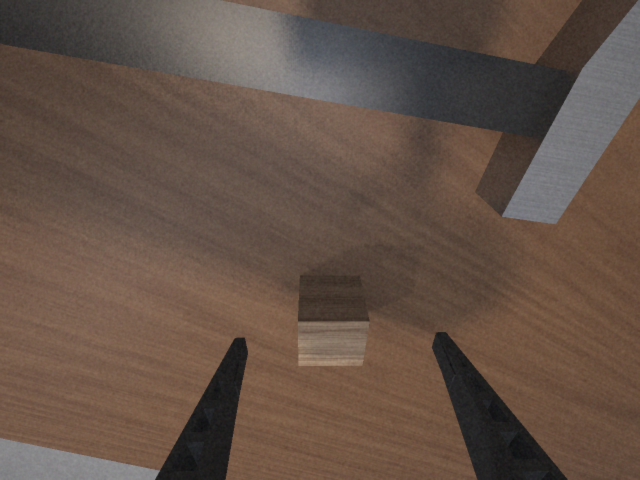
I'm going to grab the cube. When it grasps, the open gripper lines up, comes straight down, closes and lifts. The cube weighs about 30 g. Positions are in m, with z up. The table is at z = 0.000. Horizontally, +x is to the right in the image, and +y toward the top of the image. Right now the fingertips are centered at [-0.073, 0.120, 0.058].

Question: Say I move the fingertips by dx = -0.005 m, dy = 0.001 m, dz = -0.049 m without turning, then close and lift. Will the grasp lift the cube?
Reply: No
